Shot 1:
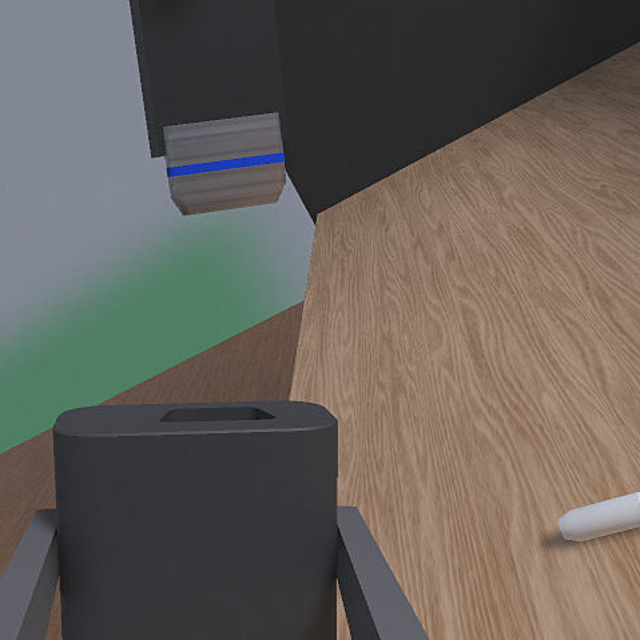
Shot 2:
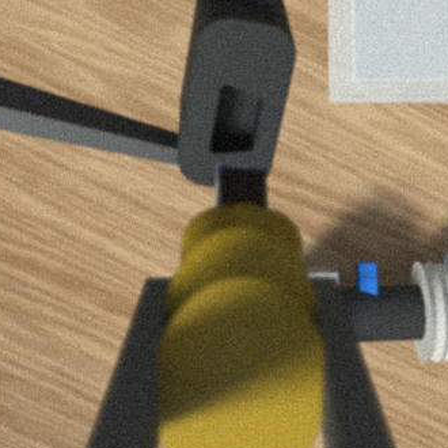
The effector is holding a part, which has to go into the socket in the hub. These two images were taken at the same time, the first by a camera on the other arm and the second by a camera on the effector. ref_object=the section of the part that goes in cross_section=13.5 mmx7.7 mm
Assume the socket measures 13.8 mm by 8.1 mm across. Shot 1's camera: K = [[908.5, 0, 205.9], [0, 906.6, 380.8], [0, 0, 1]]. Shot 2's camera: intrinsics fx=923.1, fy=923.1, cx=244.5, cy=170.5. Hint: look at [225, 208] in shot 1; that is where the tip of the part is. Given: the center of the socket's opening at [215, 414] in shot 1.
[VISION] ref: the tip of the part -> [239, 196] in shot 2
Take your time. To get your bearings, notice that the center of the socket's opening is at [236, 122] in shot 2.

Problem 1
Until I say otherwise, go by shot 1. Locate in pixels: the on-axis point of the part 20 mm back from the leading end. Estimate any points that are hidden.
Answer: [203, 28]
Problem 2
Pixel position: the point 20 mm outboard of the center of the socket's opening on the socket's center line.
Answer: [213, 247]
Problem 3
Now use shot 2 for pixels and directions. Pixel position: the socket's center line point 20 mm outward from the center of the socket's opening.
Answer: [241, 174]
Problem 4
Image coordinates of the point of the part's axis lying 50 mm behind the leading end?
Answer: [239, 374]
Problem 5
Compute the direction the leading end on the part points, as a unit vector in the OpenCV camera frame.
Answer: [0.00, -0.36, 0.93]
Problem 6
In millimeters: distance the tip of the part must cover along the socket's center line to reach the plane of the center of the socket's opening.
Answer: 24.4 mm
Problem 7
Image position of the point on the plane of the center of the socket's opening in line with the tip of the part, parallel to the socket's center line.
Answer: [234, 129]
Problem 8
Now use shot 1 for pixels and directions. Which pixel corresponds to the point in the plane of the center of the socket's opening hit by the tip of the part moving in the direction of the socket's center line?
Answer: [228, 413]
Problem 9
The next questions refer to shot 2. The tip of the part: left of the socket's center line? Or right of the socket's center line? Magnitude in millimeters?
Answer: Left, 0.5 mm
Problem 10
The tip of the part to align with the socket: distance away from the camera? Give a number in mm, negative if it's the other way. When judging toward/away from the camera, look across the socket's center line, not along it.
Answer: -1.5
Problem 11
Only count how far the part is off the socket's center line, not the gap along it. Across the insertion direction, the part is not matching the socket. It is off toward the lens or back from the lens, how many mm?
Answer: Back from the lens, 1.5 mm.
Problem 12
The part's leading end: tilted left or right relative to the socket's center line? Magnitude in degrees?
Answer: Right, 2 degrees
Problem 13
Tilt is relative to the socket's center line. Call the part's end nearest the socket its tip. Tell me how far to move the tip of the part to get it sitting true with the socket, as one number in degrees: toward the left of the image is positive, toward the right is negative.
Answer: 2°
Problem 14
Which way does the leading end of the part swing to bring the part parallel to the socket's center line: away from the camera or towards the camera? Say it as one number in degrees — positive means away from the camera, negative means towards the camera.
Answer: -7
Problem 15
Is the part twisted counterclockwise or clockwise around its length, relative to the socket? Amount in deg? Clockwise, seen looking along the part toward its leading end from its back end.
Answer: Counterclockwise, 7 degrees
